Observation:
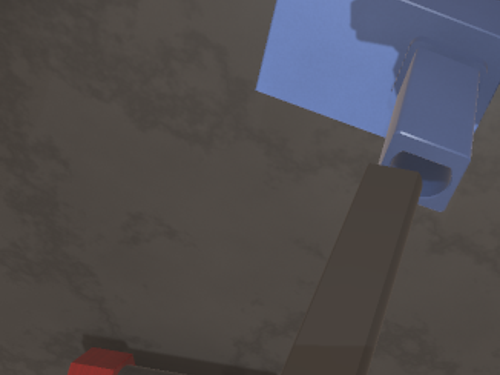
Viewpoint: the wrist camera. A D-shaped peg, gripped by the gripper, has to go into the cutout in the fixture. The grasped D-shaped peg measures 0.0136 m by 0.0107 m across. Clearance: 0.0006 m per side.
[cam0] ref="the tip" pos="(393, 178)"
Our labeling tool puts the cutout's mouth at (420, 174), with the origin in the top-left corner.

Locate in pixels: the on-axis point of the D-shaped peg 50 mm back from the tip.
(332, 351)
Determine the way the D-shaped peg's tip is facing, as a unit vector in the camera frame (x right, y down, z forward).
[0.22, -0.58, 0.78]
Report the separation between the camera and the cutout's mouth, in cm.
16.2 cm
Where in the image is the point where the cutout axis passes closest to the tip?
(416, 194)
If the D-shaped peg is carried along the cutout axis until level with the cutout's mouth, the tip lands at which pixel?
(398, 159)
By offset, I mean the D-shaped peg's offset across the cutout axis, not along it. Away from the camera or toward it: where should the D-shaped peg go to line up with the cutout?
Away from it
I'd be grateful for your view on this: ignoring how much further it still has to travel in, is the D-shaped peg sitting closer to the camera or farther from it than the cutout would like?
closer
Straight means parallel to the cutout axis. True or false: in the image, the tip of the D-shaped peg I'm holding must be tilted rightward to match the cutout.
False
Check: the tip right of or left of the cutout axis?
left
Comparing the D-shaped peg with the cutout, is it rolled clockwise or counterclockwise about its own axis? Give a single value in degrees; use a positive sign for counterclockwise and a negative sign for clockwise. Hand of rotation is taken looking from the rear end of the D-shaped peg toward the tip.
15
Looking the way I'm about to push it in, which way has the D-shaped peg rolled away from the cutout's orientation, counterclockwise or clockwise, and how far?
Counterclockwise, 15°.
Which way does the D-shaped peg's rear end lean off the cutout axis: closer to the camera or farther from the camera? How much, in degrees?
closer, 1°
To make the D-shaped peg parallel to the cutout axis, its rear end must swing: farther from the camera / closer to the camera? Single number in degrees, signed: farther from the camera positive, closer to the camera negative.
1
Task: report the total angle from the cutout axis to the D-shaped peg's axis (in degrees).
4°
